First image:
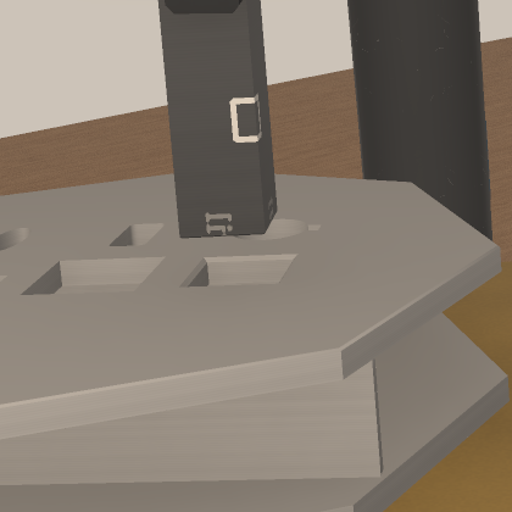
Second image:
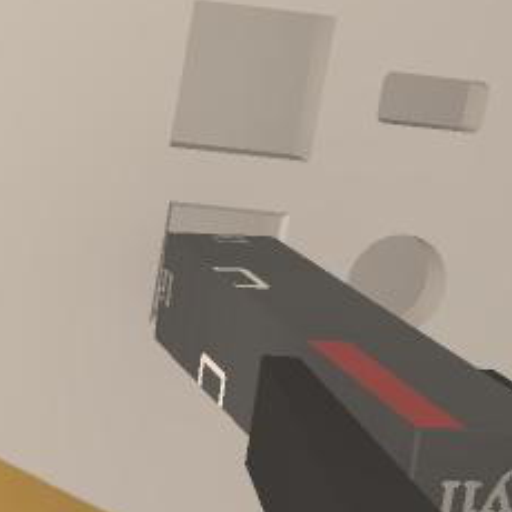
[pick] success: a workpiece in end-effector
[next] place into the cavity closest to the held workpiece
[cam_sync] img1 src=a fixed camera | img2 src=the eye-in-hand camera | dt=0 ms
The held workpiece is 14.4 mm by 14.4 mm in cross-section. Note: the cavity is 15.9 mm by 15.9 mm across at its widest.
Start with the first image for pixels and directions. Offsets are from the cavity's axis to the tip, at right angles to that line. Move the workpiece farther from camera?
Yes
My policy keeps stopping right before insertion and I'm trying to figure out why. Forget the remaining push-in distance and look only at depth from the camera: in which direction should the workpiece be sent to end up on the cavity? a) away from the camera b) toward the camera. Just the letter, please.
a
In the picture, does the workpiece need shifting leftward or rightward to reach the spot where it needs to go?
It needs shifting rightward.
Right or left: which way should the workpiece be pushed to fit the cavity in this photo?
It should be pushed to the right.
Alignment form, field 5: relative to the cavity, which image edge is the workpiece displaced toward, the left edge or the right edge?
Left edge
